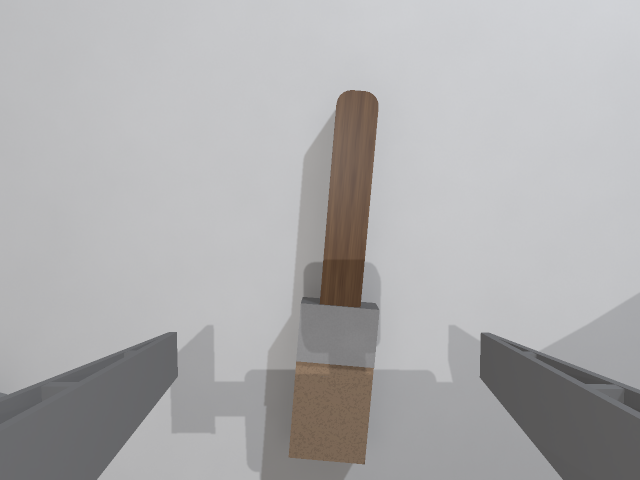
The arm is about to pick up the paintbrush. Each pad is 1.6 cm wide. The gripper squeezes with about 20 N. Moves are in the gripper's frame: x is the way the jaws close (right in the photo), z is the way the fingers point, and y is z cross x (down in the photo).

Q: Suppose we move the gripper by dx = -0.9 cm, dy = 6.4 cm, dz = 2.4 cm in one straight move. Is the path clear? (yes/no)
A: yes
